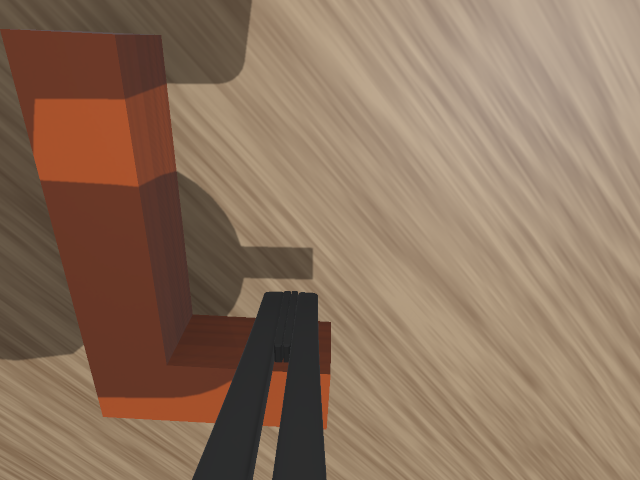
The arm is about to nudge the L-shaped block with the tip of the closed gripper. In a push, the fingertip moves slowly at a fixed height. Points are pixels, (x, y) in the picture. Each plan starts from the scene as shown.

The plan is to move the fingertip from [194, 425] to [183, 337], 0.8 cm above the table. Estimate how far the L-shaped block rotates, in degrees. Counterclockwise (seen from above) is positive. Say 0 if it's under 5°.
0

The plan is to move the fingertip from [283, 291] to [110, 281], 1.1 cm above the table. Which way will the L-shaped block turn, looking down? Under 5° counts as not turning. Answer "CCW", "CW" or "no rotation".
no rotation

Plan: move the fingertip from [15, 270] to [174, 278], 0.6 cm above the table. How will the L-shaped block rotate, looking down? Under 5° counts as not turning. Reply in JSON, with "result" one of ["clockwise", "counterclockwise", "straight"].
{"result": "straight"}

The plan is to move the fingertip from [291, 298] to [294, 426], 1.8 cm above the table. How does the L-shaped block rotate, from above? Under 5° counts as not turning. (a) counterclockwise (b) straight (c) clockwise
c

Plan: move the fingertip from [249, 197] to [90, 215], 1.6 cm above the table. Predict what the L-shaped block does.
It slides, and turns counterclockwise by about 25° (seen from above).

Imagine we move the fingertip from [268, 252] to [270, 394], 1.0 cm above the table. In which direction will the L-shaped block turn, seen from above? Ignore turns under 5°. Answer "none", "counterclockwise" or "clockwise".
clockwise
